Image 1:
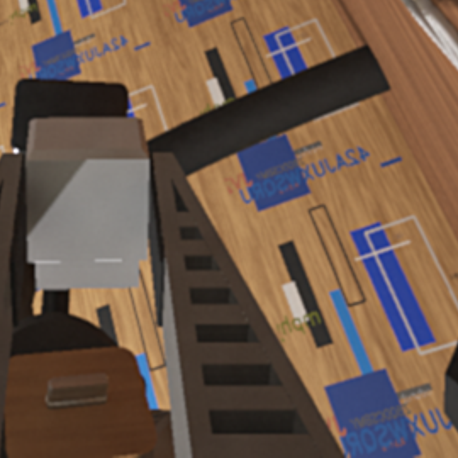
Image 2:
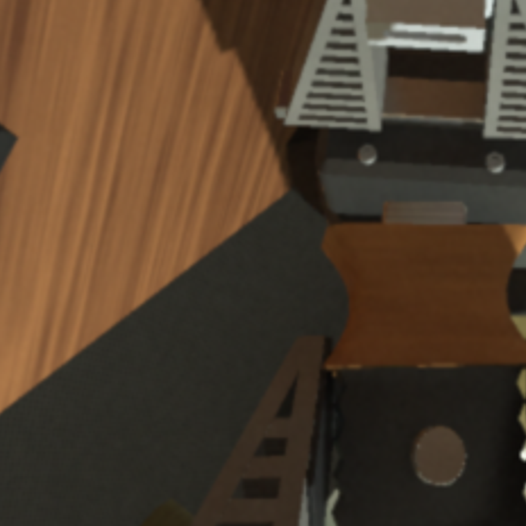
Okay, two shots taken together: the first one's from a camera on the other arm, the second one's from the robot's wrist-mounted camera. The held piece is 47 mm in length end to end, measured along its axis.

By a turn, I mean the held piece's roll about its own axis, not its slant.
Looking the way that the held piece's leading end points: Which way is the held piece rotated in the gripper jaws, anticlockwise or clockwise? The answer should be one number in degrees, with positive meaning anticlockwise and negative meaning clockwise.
-9

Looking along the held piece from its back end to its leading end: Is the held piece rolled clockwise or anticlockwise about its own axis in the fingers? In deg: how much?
9 degrees clockwise

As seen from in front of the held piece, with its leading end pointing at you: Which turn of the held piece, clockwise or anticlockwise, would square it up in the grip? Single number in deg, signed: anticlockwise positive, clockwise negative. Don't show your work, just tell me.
-9
